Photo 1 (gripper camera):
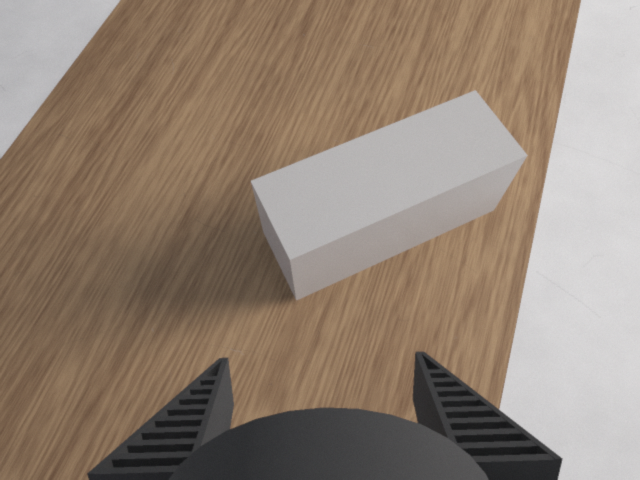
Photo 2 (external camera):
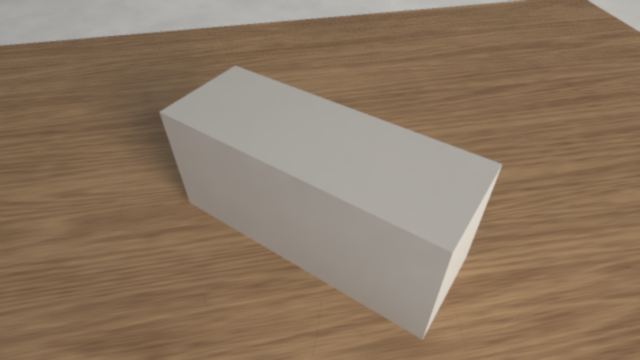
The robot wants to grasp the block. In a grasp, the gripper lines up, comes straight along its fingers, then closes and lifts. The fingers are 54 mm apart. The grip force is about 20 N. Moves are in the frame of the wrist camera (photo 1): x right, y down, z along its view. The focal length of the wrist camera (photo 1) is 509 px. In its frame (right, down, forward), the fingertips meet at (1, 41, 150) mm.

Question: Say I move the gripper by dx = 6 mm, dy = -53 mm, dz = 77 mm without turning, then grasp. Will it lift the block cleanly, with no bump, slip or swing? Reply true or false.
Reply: false

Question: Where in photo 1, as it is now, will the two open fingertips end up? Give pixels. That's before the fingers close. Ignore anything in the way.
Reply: (275, 216) and (395, 212)

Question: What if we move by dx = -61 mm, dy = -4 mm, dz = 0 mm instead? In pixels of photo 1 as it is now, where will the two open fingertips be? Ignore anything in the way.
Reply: (25, 366) and (208, 360)

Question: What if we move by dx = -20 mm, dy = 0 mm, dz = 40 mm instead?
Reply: (195, 352) and (340, 347)

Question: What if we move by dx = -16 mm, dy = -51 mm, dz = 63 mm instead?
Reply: (218, 218) and (347, 214)

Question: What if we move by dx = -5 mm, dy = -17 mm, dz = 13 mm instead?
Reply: (221, 317) and (389, 312)

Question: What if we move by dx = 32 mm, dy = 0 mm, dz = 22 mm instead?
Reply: (335, 363) and (495, 358)
